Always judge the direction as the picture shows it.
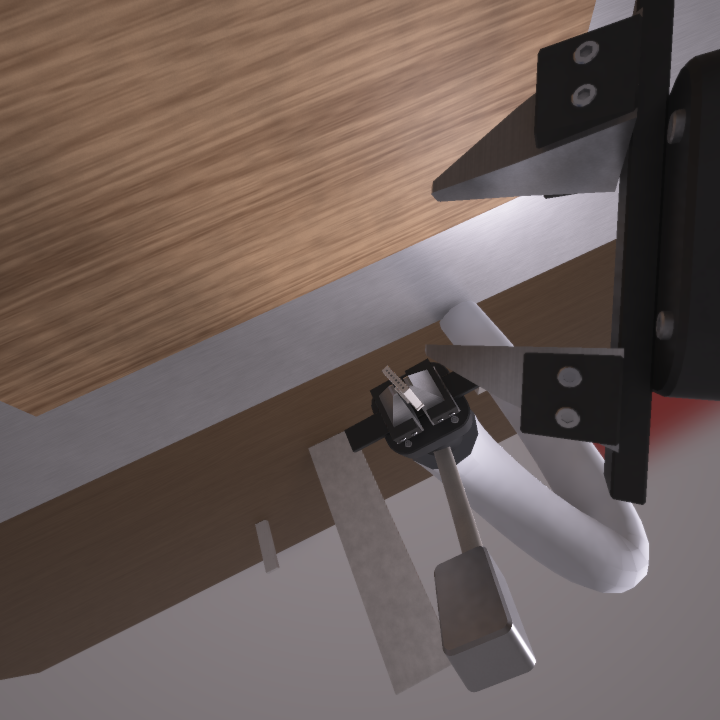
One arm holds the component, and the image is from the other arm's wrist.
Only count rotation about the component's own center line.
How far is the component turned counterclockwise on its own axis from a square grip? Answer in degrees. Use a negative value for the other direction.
14.9
